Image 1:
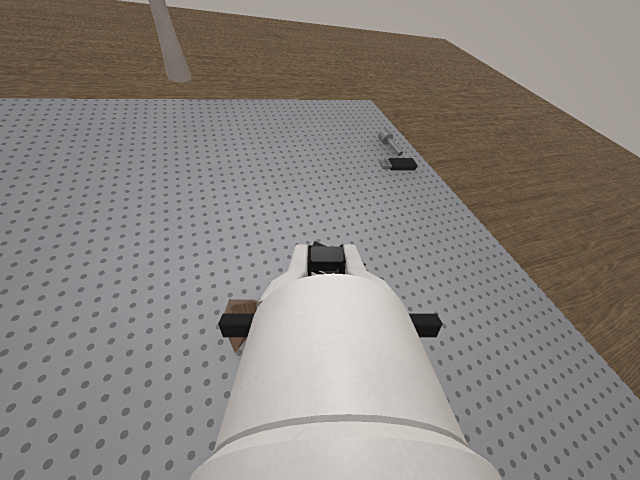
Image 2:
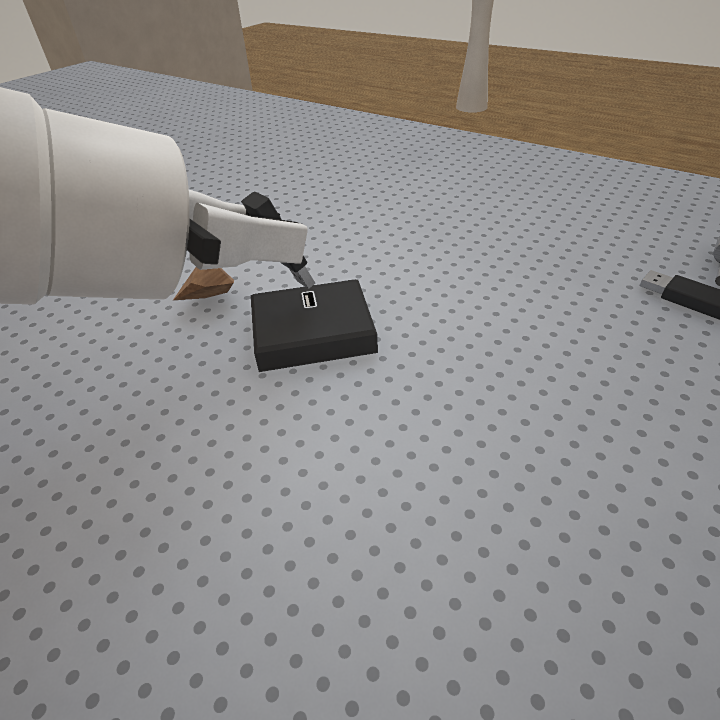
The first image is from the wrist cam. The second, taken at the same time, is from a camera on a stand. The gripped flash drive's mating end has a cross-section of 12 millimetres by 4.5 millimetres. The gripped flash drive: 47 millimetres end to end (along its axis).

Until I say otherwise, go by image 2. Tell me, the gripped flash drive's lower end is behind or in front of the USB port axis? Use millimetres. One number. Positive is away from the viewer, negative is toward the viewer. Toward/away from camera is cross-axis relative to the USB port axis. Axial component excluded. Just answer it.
-3
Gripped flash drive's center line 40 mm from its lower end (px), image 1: (326, 256)

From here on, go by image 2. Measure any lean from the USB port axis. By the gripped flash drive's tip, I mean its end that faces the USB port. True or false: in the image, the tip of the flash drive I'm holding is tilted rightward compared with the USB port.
True

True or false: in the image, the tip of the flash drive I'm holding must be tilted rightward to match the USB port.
False
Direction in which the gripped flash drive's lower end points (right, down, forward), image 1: [0.00, 0.25, 0.97]
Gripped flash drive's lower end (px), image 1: (323, 268)

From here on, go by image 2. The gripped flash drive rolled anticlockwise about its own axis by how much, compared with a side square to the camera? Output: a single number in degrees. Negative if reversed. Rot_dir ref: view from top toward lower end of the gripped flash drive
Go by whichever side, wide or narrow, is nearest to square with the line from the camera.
14
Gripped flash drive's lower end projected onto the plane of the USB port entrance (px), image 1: (320, 275)

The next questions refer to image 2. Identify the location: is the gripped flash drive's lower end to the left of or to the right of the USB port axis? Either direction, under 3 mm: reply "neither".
neither
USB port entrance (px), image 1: (316, 273)
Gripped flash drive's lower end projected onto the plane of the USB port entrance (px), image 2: (309, 303)
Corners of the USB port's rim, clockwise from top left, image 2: (302, 293), (312, 291), (315, 305), (305, 307)

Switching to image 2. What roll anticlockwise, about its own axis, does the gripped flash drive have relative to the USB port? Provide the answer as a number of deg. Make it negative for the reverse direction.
25

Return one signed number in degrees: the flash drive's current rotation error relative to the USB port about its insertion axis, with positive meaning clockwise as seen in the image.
-25
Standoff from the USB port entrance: 12 mm
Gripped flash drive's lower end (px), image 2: (306, 282)
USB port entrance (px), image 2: (309, 299)
